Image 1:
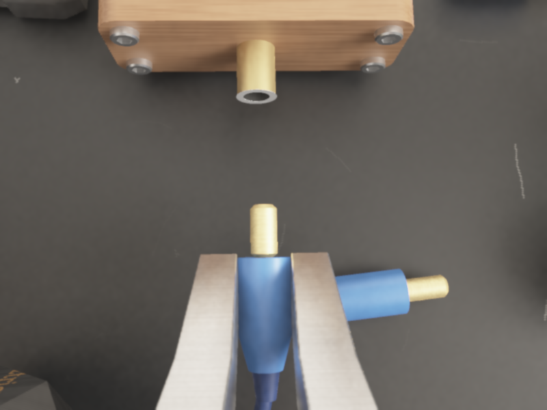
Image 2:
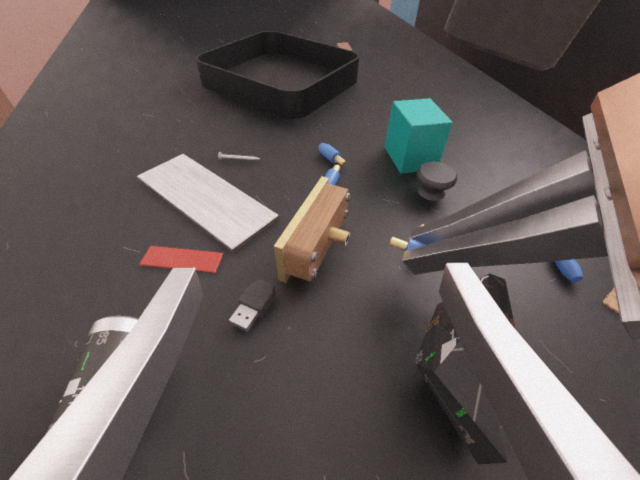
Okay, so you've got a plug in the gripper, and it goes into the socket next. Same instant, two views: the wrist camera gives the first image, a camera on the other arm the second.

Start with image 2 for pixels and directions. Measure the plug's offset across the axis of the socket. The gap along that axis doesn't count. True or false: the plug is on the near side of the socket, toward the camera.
True

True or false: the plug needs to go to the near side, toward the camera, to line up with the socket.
False

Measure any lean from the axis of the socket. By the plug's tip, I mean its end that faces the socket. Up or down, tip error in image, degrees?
Up 4°

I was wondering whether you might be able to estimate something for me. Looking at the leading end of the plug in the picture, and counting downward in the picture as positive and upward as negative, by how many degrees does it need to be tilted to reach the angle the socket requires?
+4°
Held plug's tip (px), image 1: (263, 204)
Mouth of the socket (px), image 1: (256, 96)
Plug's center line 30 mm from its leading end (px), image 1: (265, 350)
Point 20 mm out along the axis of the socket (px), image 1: (258, 180)
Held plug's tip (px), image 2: (390, 240)
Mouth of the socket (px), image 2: (347, 238)
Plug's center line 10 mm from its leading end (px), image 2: (405, 246)
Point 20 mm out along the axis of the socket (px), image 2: (376, 247)
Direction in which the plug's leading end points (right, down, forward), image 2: [-0.92, -0.35, 0.17]
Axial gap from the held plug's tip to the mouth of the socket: 27.2 mm
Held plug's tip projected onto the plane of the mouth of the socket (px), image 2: (348, 228)
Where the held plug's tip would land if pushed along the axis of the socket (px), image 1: (260, 81)

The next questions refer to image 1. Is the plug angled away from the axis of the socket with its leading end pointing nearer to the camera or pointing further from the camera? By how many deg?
Nearer, 5°

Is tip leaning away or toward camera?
toward
